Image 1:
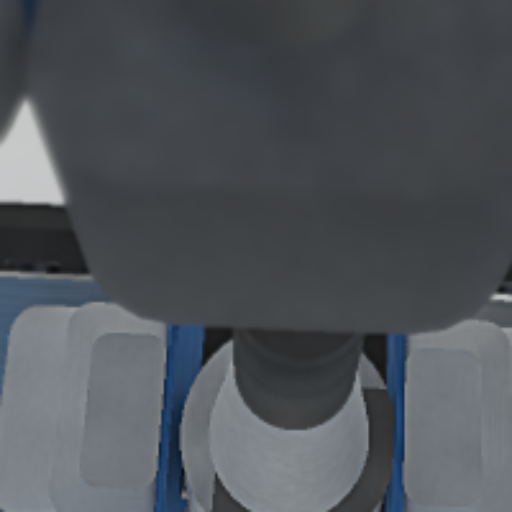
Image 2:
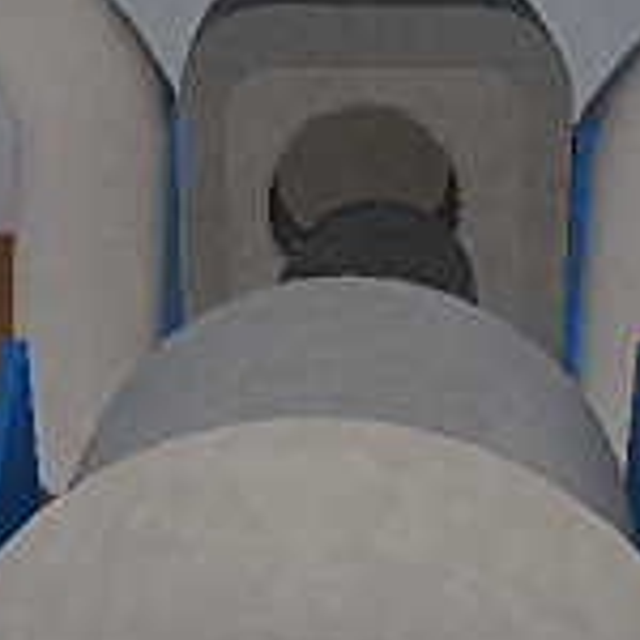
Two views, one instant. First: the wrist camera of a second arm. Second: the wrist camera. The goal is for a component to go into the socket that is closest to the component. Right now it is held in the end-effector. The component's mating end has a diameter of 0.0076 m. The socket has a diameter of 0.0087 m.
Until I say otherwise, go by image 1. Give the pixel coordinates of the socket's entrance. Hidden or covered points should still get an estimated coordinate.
(290, 154)
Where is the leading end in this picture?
(301, 290)
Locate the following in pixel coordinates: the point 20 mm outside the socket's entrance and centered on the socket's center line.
(297, 305)
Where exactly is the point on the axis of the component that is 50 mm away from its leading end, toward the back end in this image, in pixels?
(283, 500)
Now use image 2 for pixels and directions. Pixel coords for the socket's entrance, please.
(364, 207)
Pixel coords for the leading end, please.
(377, 296)
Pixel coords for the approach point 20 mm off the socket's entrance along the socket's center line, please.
(370, 318)
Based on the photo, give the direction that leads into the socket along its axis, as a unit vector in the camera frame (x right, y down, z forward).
[0.00, -0.43, 0.91]
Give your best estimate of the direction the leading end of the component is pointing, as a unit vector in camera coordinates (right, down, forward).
[0.04, -0.42, 0.90]
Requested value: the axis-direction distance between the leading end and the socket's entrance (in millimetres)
17.1 mm
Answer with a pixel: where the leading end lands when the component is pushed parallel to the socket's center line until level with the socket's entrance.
(371, 204)
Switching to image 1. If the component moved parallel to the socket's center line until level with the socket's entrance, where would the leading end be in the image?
(297, 157)
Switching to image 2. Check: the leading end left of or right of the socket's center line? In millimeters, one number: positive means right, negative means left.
0.3
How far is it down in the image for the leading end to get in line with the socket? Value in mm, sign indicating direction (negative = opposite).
0.1
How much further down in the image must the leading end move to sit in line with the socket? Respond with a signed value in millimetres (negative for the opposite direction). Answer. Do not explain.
0.1
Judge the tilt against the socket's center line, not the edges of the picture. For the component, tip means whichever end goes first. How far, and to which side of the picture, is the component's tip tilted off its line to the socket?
2° to the right
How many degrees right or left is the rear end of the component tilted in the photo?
2° left.
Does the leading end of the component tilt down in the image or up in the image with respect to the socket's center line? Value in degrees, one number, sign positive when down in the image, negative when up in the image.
0
